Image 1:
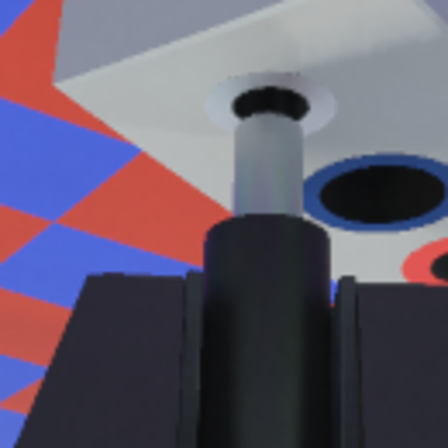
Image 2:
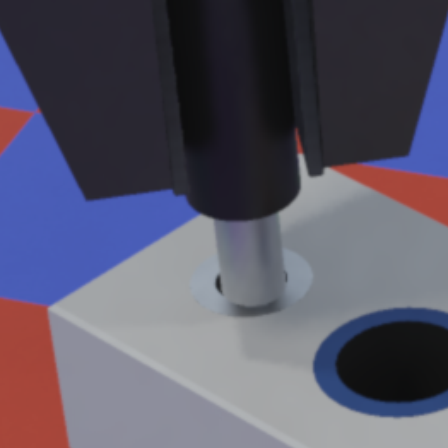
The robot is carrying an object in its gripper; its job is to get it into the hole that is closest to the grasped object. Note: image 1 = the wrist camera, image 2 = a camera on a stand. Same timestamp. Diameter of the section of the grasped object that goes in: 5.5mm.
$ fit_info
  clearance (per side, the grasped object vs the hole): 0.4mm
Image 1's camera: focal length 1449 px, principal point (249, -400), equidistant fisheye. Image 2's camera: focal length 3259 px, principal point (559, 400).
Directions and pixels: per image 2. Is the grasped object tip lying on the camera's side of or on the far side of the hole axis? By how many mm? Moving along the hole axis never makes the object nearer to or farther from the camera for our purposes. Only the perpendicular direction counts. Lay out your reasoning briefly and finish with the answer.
Image 2: tip at (254, 294), hole at (251, 280)
Image 1: tip at (269, 123), hole at (270, 106)
Let g be the gap along the axis, d the offset away from image 2's camera, and s the offset to the right in image 2
s ≈ 0.2 mm
In image 2 it looks -1.2 mm out along the axis: 0.81 g + 0.58 d = -1.2
In image 1 it looks 1.3 mm out along the axis: 0.85 g - 0.53 d + 0.06 s = 1.3
Solving: g = 0.1 mm, d = -2.2 mm
=> 2.2 mm to the camera's side

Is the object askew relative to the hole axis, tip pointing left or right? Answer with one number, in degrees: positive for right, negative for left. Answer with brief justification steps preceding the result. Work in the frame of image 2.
Tip at (254, 294)
20 mm back along its center line: (232, 97)
If it were straight, that would be at (232, 97)
The difference has a component of 0.0 px right
At about 12.29 px/mm, that's 0.0 / 12.29 = 0.0 mm
Its tail end leans asin(0.0 / 20) = 0° that way
=> 0

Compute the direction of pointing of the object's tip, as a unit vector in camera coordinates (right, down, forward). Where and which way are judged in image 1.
[0.02, -0.61, 0.79]

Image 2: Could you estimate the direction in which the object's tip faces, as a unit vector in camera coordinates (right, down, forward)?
[0.03, 0.79, 0.62]

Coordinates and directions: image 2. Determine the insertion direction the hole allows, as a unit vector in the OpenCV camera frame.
[0.03, 0.79, 0.62]

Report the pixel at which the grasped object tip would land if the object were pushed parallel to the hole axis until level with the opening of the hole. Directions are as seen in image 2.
(255, 296)

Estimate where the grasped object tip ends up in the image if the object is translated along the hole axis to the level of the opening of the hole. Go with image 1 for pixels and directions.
(269, 121)

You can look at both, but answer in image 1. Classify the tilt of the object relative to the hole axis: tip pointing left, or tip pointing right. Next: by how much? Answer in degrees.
0°
